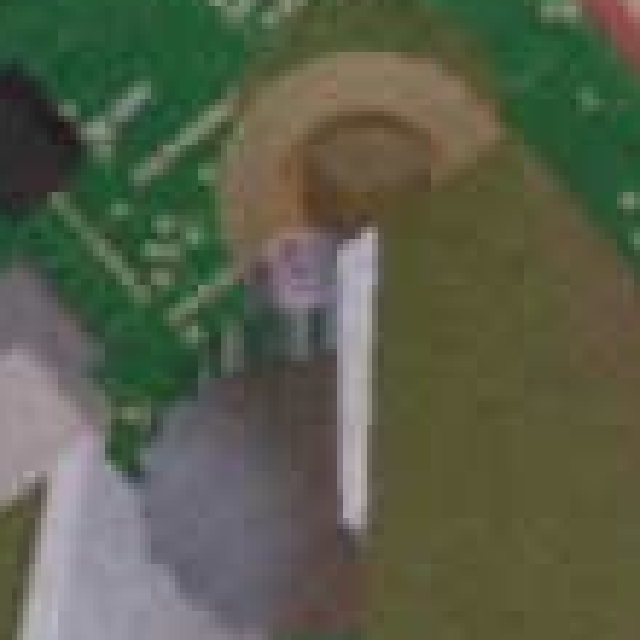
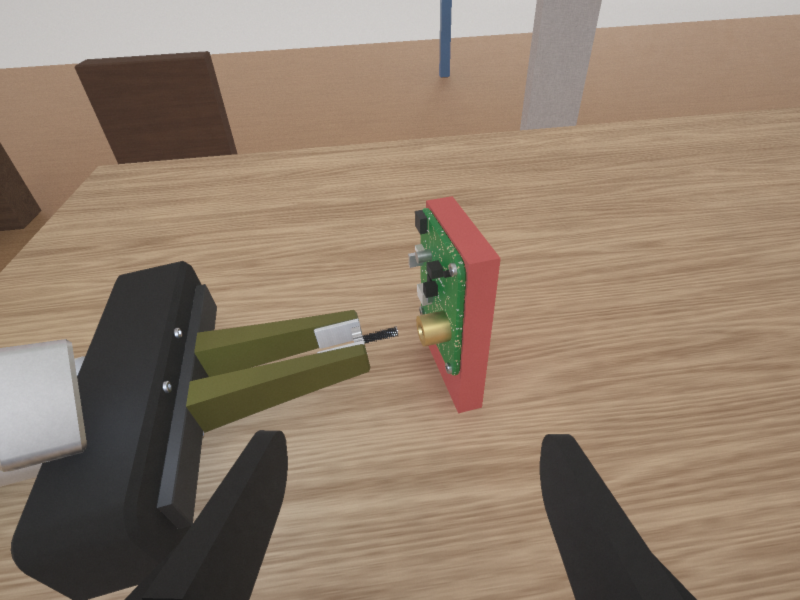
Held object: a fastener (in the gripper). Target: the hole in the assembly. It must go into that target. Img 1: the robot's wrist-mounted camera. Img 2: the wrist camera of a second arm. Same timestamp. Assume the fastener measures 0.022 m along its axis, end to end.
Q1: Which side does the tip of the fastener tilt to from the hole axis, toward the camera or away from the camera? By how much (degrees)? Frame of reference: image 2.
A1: 5 degrees toward
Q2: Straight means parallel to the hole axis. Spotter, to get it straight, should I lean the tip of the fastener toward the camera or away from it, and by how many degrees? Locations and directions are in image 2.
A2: Away from the camera, 5°
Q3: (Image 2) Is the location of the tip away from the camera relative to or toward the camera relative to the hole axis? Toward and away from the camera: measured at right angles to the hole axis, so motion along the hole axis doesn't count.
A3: Away
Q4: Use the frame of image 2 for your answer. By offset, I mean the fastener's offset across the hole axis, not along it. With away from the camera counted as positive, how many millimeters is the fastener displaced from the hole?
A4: 0.9 mm
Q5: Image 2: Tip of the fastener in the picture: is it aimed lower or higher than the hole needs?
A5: higher
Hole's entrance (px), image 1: (365,198)
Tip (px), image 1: (308,282)
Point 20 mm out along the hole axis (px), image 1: (360,332)
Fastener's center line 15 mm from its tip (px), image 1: (307,423)
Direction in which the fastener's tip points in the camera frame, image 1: [0.01, -0.51, 0.86]
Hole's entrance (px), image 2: (420,331)
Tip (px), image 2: (397,331)
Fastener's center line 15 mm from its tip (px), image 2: (368,338)
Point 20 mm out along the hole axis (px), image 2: (382,339)
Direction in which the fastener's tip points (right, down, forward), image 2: [0.97, -0.24, 0.10]
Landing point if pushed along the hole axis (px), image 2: (419,326)
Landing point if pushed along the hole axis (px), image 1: (315,209)
